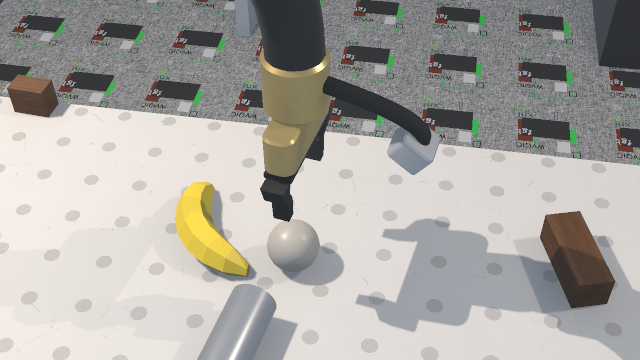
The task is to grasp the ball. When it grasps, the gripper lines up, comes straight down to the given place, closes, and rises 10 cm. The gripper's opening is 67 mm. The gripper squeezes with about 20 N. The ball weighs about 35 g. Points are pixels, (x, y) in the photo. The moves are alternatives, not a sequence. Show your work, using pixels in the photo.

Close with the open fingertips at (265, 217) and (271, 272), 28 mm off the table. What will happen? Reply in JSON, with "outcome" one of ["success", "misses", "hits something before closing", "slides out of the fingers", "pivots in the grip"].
Way in: clear.
The fingers overlap it by 14 mm from their tips.
They meet a corner or a slope.
That's too steep for friction to hold.
Answer: {"outcome": "slides out of the fingers"}

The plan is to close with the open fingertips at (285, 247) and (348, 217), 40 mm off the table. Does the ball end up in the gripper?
Way in: a finger hits the ball at (281, 239).
Answer: No
